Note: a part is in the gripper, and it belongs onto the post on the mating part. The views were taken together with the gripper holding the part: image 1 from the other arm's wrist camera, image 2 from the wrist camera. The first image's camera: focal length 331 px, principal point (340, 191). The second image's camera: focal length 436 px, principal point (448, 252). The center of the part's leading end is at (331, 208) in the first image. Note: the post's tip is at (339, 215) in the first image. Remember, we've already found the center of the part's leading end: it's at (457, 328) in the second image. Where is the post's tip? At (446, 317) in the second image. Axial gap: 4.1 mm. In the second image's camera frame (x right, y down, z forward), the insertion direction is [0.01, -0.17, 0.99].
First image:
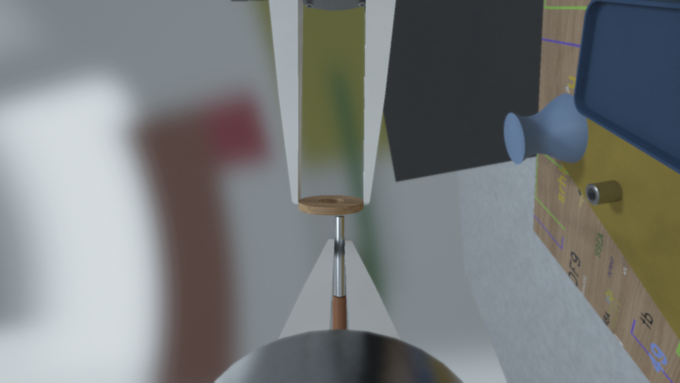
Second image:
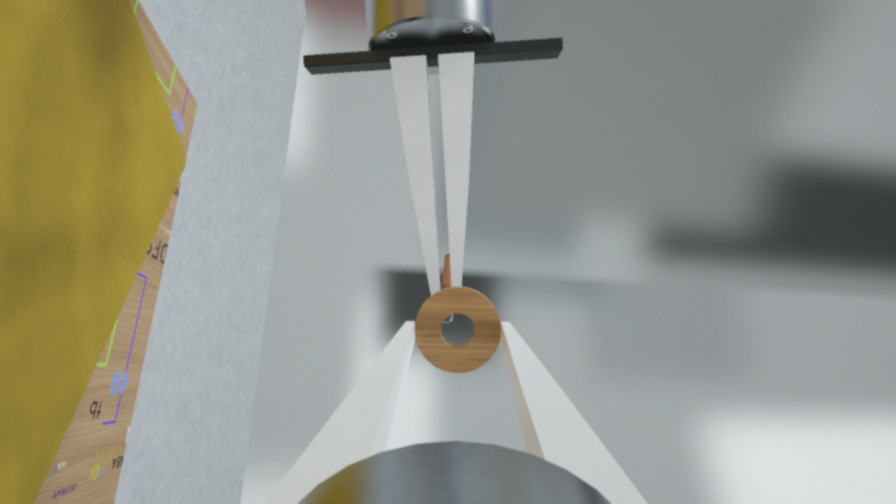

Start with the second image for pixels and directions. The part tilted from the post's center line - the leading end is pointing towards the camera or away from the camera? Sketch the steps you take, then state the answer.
Leading end at (457, 328)
10 mm back along its center line: (457, 333)
If it were straight, that would be at (457, 336)
The difference has a component of 2.7 px towards the camera
At about 2.24 px/mm, that's 2.7 / 2.24 = 1.2 mm
Its tail end leans asin(1.2 / 10) = 7° that way, so its leading end points away from the camera
Final answer: away

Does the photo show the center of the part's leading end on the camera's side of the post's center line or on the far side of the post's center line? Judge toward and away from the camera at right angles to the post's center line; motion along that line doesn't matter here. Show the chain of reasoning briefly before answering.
The second image: leading end at (457, 328), post at (446, 317)
The first image: leading end at (331, 208), post at (339, 215)
Let g be the gap along the axis, d the offset away from the second image's camera, and s the offset to the right in the second image
s ≈ 5.3 mm
In the second image it looks 4.6 mm out along the axis: 0.31 g + 0.95 d - 0.04 s = 4.6
In the first image it looks 4.5 mm out along the axis: 0.99 g + 0.11 d + 0.01 s = 4.5
Solving: g = 4.1 mm, d = 3.7 mm
Final answer: far side

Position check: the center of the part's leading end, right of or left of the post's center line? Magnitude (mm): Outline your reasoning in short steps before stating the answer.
Leading end at (457, 328), post at (446, 317)
Gap along the axis ≈ 4.1 mm
Pushed straight on, it lands at (457, 325)
Its miss has a component of 11.5 px right
Scale that way ≈ 2.19 px/mm
Offset = 11.5 / 2.19 = 5.3 mm
Final answer: 5.3 mm right

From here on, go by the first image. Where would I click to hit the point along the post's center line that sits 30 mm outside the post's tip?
(339, 163)

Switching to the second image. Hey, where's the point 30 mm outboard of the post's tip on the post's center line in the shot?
(444, 341)

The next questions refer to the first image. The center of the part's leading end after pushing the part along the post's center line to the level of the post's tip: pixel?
(331, 214)

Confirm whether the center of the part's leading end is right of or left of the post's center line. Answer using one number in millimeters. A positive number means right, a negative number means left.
-4.9

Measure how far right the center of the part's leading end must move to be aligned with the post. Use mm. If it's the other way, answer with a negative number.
4.9
